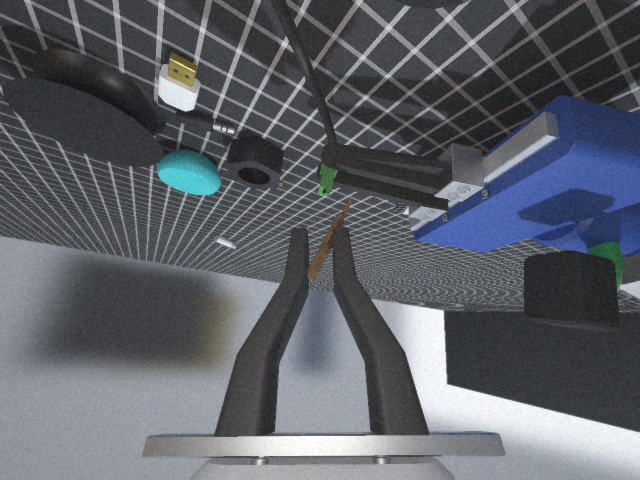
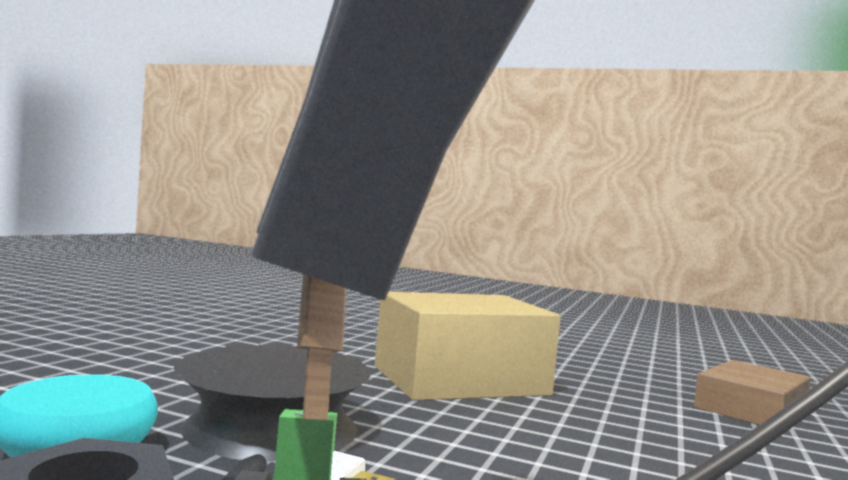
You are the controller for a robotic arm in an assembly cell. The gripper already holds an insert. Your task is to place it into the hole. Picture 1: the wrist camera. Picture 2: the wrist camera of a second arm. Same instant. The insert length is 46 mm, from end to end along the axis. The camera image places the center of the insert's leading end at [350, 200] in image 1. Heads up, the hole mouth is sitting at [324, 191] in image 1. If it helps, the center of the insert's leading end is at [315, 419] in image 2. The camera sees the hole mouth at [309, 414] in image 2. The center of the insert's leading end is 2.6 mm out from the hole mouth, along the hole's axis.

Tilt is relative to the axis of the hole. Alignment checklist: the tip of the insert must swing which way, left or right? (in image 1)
left

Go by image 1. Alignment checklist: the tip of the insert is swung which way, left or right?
right

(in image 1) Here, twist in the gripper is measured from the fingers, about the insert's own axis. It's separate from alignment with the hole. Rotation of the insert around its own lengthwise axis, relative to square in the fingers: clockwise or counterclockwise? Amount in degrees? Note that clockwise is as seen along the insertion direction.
Hard to tell from this view: somewhere between 8° counterclockwise and 40° counterclockwise. I'd look again from closer, or from another side.

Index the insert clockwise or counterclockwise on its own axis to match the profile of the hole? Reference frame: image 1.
clockwise

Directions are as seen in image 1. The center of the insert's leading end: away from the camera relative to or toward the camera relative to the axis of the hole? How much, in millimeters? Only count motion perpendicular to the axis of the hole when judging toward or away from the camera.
0.8 mm toward

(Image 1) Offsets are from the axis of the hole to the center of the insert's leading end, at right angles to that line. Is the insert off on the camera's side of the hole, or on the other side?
the camera's side
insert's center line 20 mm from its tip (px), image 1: [333, 232]
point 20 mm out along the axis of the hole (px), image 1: [316, 225]
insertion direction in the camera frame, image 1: [0.20, -0.93, 0.31]
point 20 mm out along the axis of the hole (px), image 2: [319, 301]
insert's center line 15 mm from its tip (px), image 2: [321, 322]
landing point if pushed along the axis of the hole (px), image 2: [313, 436]
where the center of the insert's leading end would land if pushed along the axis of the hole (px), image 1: [351, 196]
